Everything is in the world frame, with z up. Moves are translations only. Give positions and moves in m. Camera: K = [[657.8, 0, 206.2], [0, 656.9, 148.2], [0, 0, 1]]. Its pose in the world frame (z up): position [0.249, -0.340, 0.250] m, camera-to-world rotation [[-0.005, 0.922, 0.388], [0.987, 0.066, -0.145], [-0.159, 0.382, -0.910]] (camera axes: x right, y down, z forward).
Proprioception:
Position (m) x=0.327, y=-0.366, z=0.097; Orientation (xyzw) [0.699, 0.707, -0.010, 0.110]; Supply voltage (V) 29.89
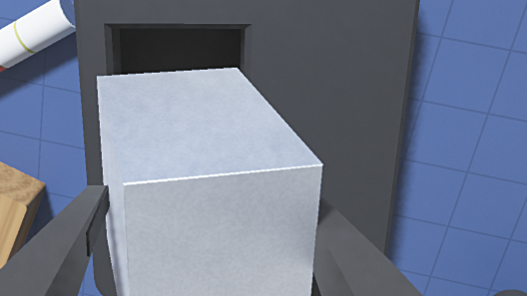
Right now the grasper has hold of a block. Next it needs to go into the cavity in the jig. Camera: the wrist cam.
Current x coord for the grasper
0.327 m
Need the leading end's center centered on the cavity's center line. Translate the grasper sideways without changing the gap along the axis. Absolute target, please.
x=0.323, y=-0.364, z=0.097
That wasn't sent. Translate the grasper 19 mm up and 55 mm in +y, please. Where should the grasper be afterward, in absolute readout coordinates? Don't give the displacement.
x=0.327, y=-0.311, z=0.116
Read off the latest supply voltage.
29.89 V
